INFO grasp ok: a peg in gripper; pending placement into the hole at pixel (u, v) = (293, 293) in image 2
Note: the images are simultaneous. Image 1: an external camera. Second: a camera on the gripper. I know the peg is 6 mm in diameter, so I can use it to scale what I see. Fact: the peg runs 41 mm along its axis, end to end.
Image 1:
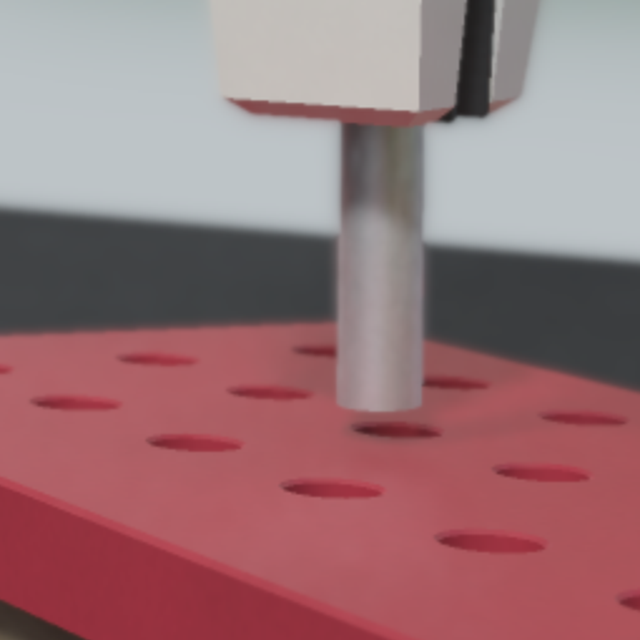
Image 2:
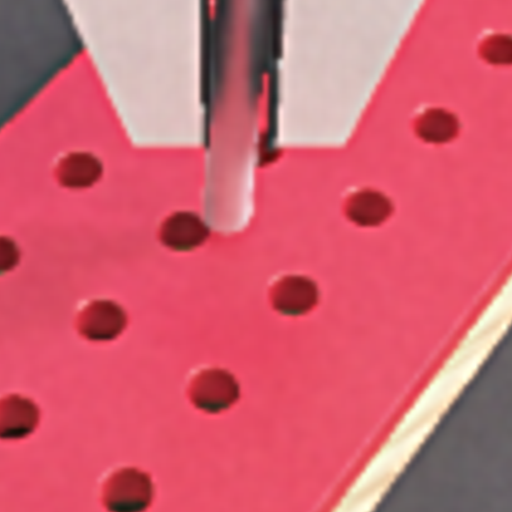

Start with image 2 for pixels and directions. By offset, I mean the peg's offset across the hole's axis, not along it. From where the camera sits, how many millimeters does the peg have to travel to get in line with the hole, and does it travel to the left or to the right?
8.9 mm, to the right
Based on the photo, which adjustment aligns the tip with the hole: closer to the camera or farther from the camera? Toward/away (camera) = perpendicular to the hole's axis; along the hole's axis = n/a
closer
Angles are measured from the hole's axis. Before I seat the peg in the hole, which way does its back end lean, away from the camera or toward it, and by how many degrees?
Toward the camera, by 1.6 degrees.
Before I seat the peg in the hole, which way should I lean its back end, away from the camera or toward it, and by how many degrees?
Away from the camera, by 1.6 degrees.
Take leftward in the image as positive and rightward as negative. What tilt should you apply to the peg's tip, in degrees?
-2.2°
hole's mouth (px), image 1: (195, 442)
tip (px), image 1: (379, 403)
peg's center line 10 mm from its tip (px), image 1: (380, 261)
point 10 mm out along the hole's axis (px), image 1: (202, 298)
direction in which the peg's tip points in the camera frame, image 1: [0.00, 0.98, 0.17]
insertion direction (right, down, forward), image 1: [-0.05, 0.99, 0.15]
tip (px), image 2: (225, 213)
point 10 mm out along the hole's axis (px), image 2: (297, 242)
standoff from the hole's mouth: 2.7 mm
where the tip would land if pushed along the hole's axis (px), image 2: (225, 227)
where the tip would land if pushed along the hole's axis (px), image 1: (377, 441)
